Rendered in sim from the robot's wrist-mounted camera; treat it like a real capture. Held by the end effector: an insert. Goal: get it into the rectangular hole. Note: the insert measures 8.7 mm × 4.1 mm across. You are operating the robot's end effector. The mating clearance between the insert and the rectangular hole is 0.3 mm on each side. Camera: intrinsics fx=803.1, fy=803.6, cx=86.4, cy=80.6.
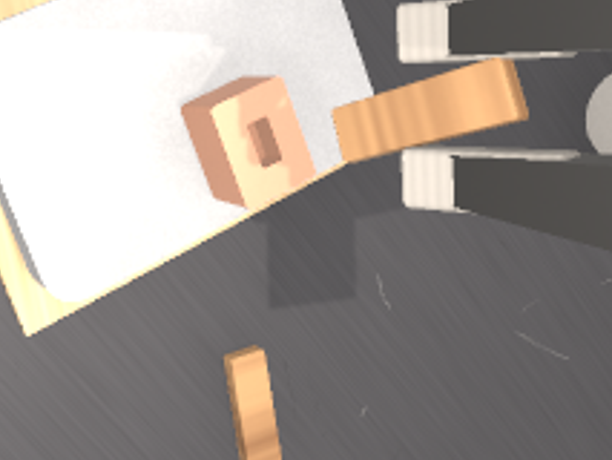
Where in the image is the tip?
x=343, y=135
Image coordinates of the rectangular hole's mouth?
x=264, y=142
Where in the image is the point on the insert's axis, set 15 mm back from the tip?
x=428, y=111
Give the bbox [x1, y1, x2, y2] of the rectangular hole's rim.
[246, 114, 283, 169]
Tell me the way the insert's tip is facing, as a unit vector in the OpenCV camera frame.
[-0.58, 0.28, 0.77]
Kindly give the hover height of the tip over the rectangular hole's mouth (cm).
2.70
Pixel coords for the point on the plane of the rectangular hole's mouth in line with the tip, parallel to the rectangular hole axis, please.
x=253, y=126
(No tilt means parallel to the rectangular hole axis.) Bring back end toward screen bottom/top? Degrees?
Toward screen bottom, 18.6°
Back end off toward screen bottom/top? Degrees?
Toward screen top, 18.6°
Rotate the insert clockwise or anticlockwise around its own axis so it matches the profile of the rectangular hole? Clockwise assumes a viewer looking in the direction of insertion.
anticlockwise
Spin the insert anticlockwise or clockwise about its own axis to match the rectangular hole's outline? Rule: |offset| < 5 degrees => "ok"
anticlockwise
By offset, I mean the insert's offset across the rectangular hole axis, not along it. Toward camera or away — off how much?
2.9 mm toward the camera.
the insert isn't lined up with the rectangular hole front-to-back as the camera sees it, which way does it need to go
back, away from the camera
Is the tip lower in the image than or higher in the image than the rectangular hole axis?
higher
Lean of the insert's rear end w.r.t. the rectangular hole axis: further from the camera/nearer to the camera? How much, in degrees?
15.4 degrees further
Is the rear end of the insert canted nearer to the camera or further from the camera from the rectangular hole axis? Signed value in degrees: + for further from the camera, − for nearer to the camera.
15.4
